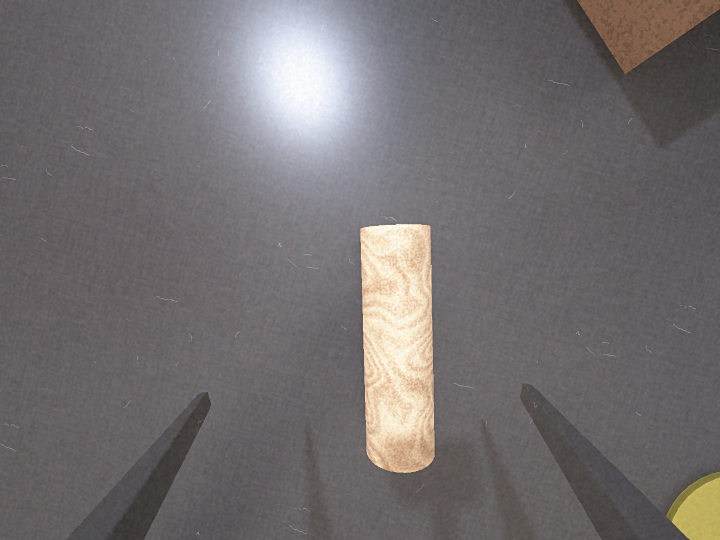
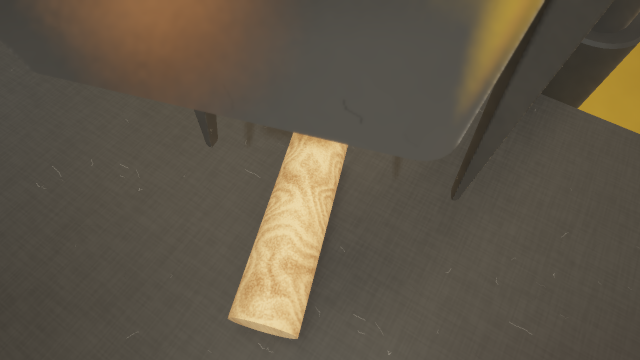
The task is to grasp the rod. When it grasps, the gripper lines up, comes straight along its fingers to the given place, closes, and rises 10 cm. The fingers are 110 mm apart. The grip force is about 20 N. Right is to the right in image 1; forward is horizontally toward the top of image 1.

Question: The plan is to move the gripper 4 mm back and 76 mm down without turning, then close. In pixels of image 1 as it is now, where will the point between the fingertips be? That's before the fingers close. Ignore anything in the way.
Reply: (362, 344)

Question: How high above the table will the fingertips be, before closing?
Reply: 23 mm

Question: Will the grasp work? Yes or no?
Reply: Yes

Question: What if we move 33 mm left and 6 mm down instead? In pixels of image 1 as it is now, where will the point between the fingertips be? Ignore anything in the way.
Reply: (274, 387)

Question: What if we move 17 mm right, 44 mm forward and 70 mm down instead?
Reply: (394, 263)

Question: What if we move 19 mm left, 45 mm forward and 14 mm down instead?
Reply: (316, 264)

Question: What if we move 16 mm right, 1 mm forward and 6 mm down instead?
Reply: (407, 384)

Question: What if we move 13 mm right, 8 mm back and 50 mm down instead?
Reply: (388, 366)

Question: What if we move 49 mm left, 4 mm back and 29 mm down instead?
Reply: (253, 373)

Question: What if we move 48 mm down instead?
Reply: (363, 352)

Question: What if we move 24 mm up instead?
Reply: (365, 433)
